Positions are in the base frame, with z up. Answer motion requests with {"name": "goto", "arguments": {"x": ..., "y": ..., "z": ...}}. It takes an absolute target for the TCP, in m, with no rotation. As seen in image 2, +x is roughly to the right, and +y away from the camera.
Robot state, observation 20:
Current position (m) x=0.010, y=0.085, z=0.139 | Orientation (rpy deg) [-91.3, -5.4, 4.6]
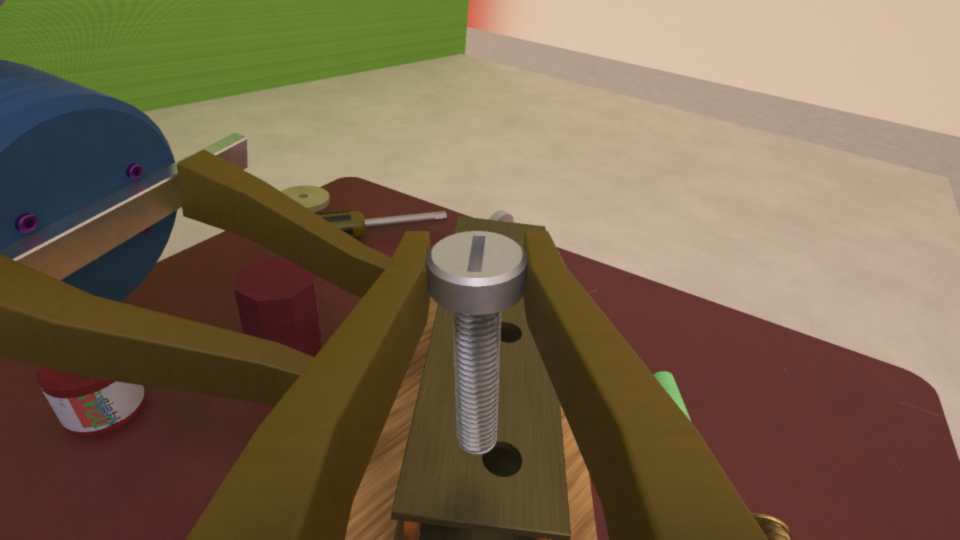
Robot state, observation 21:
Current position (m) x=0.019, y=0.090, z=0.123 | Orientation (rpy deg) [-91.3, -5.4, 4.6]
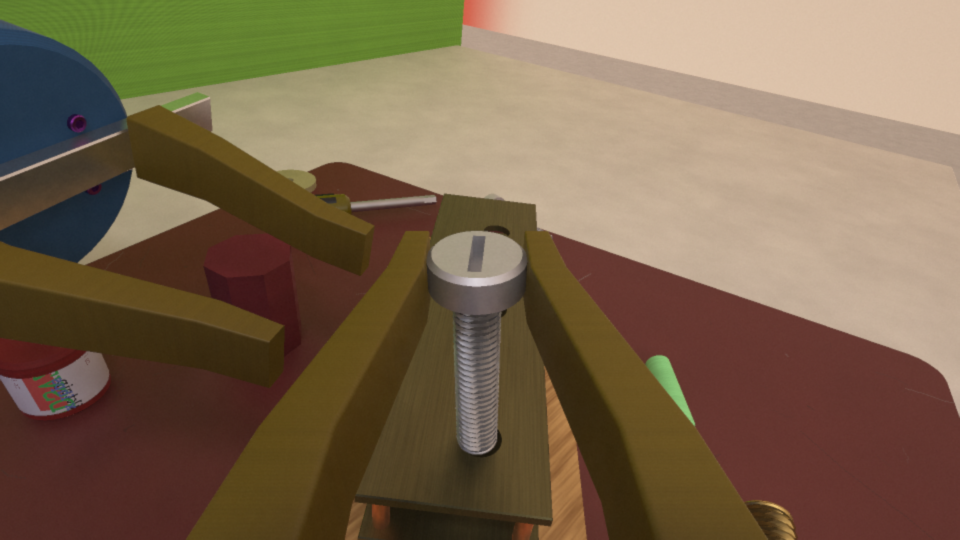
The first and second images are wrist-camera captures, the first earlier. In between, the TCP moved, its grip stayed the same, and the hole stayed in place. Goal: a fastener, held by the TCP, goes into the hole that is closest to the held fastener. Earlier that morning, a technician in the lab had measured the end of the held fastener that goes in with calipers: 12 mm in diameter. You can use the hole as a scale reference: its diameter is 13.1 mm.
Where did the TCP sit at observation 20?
x=0.010, y=0.085, z=0.139

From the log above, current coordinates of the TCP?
x=0.019, y=0.090, z=0.123
